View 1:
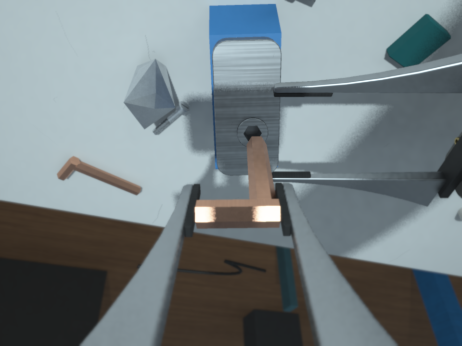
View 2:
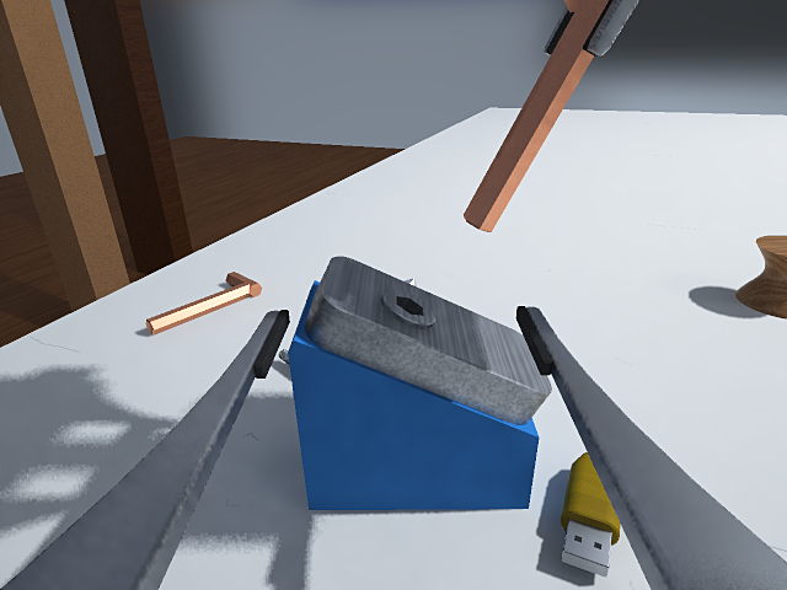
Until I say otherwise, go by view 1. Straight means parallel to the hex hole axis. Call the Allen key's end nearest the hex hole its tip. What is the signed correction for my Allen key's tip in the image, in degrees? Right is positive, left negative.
-2°
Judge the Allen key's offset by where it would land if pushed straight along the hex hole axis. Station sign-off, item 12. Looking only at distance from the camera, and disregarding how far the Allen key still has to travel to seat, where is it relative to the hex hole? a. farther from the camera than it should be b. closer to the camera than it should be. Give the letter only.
b
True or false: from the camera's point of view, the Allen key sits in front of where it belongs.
True
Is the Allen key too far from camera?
No
